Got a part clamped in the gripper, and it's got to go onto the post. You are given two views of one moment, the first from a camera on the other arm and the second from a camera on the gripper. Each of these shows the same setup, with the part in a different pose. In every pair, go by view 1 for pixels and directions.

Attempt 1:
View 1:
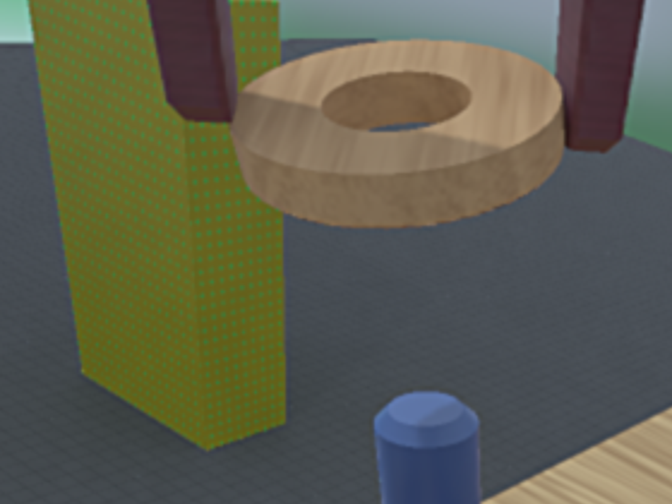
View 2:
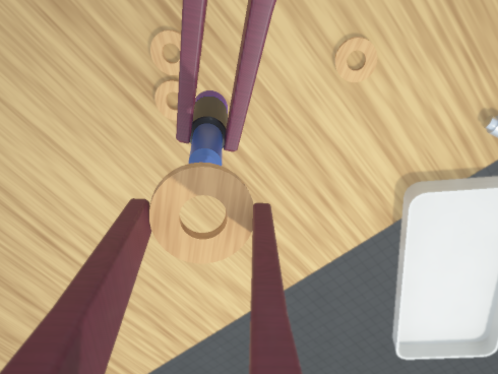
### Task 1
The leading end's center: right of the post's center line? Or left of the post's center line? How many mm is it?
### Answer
0.3 mm left

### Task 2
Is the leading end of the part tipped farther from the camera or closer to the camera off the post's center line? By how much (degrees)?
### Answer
8.2° farther
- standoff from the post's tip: 30.1 mm

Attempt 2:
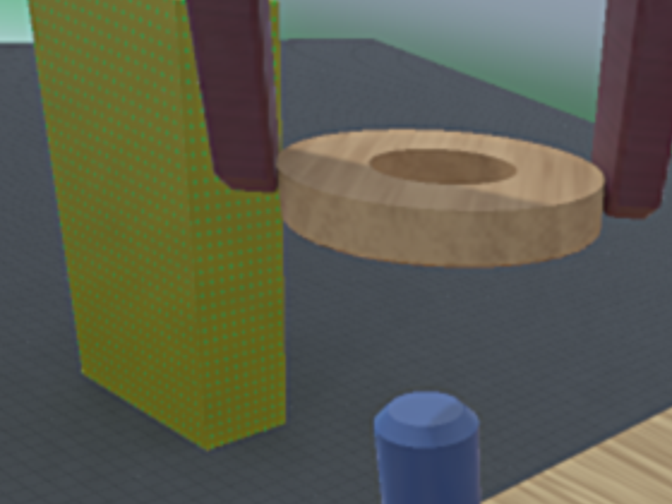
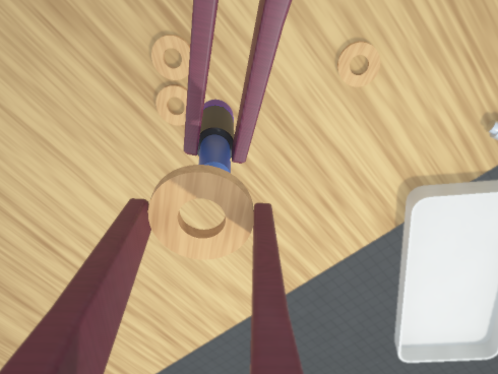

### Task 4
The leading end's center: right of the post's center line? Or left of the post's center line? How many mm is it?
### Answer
3.7 mm right

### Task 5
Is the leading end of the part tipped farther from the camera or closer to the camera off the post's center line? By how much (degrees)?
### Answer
2.3° closer
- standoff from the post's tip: 24.0 mm

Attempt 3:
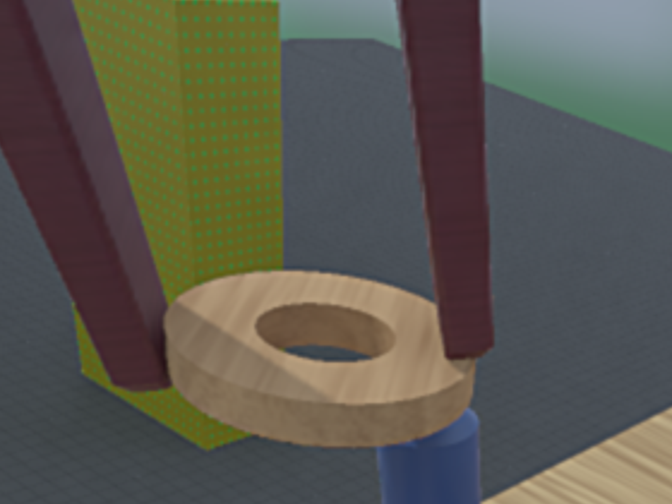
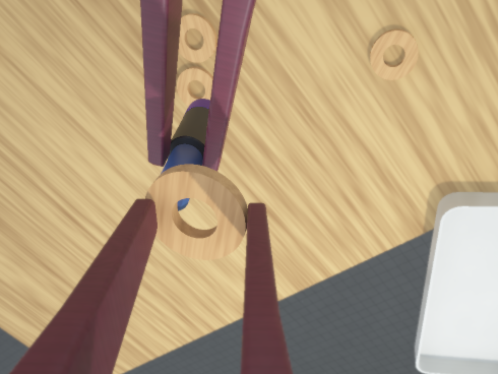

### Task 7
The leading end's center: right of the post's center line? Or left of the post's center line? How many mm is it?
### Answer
12.1 mm left
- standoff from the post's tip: 5.0 mm

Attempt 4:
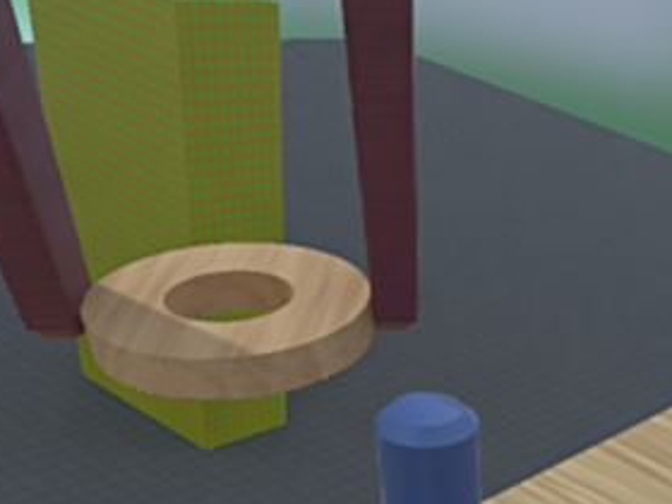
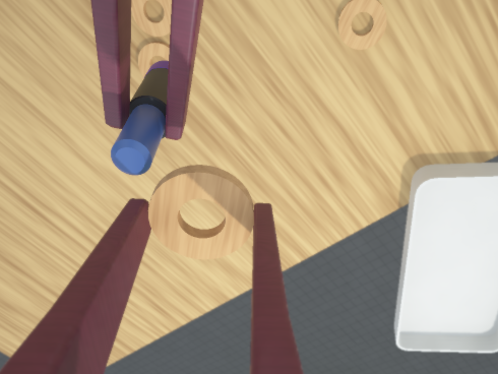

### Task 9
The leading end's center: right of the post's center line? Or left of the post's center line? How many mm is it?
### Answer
23.2 mm left

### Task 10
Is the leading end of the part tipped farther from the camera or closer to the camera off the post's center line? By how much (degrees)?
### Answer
2.0° farther
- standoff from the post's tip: 3.3 mm

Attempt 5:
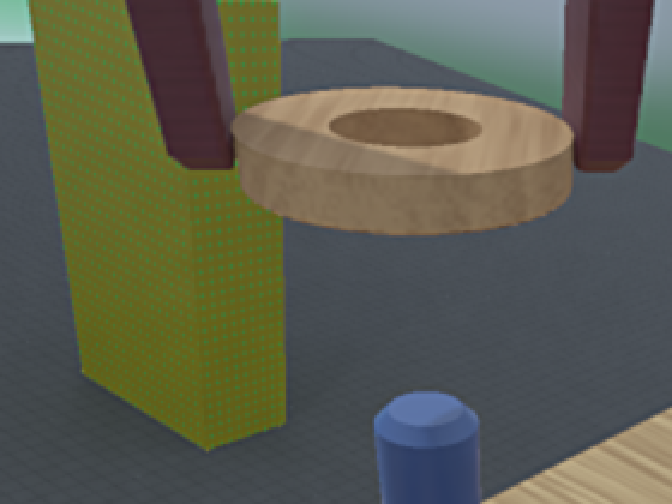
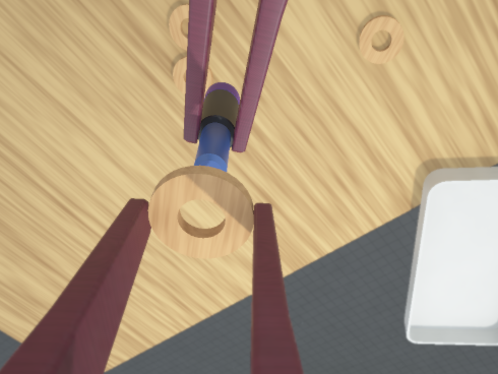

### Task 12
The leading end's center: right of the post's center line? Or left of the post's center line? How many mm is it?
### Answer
0.0 mm

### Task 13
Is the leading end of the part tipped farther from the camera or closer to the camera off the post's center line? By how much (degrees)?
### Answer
0.0°
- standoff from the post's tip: 28.2 mm

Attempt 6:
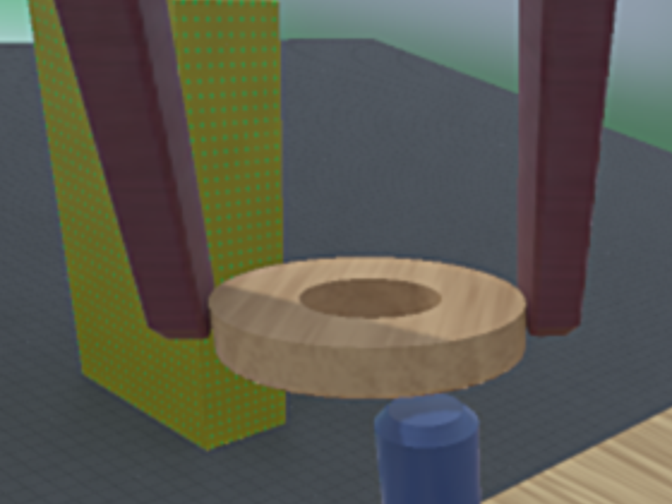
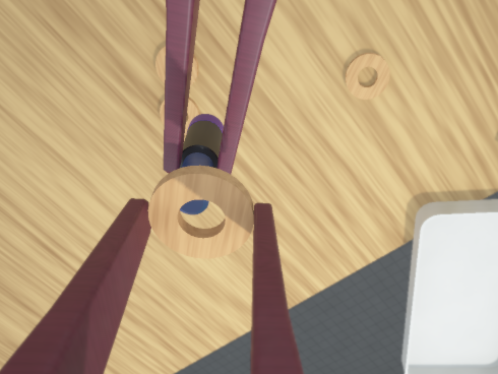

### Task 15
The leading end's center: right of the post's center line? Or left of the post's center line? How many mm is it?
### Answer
5.7 mm left

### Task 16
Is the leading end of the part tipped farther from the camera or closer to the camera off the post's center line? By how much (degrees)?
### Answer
5.3° closer
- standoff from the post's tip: 9.9 mm
